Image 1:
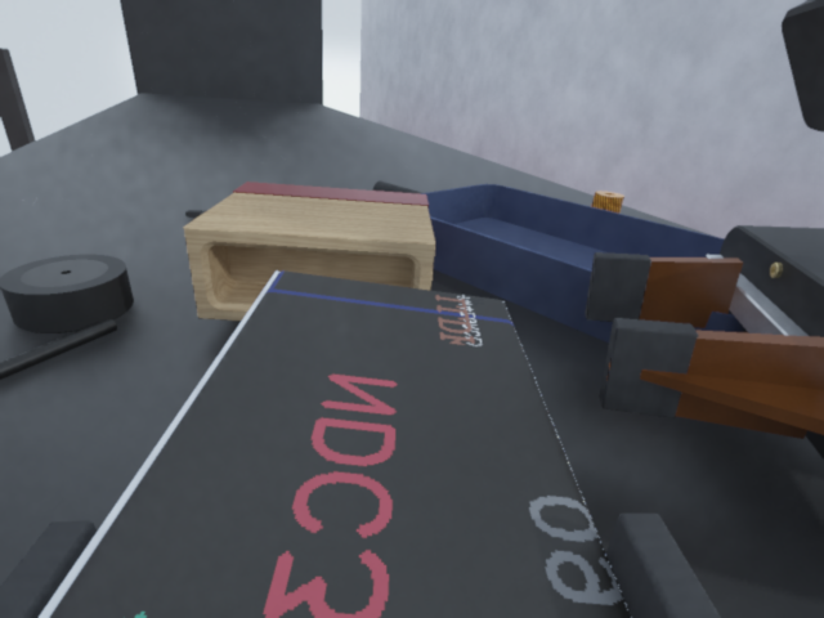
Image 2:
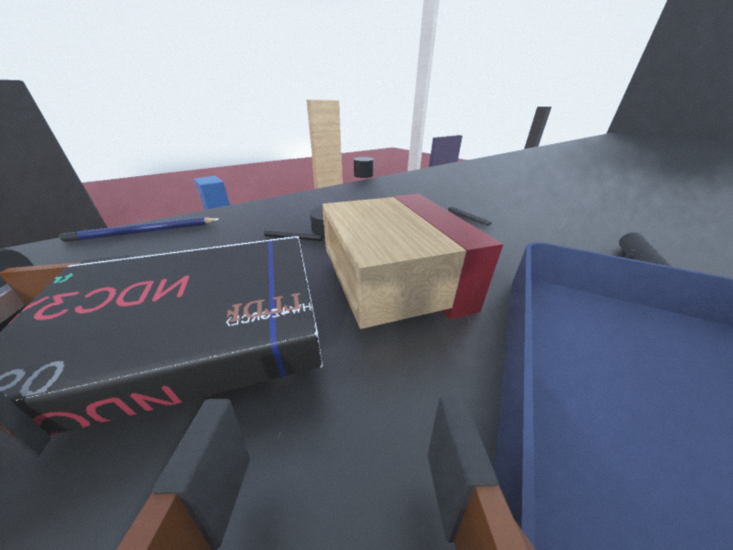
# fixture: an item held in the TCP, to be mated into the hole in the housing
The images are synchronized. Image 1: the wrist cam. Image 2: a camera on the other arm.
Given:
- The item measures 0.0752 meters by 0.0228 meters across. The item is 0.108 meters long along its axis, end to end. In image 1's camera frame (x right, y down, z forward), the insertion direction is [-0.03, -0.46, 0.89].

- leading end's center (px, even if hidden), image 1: (389,314)
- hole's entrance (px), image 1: (312,282)
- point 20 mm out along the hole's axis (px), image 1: (302,306)
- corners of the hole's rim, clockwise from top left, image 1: (204,246), (416,259), (411,315), (212,304)
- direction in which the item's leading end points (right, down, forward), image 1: [0.00, -0.47, 0.88]
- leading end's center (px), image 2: (308,291)
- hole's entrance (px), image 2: (338,256)
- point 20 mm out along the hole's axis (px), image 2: (304,261)
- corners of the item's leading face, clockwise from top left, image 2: (298,236), (317,334), (322,367), (303,266)
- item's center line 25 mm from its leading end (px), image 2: (254,300)
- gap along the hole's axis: 21.8 mm
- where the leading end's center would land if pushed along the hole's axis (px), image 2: (351,283)
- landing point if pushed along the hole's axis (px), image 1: (390,287)

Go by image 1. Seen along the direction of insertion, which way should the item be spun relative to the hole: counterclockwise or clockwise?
It should be spun counterclockwise.

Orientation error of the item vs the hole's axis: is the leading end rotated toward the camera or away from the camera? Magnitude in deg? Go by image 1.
1 degree toward

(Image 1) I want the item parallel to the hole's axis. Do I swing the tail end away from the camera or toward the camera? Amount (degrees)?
1 degree toward

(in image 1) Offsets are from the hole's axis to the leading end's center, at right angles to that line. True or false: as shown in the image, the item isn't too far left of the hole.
True

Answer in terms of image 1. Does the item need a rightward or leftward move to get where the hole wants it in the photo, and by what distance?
Leftward, 28.8 mm

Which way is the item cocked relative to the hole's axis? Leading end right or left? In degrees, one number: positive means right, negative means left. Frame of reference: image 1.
+1

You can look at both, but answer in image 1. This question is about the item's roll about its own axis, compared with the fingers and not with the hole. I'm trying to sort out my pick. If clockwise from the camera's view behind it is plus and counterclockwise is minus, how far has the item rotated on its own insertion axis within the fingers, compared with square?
8°

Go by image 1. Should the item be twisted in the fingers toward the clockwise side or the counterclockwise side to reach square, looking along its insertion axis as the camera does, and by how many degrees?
the counterclockwise side, 8 degrees

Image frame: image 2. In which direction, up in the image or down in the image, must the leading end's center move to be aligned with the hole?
up

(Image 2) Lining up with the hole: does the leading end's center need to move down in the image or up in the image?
up
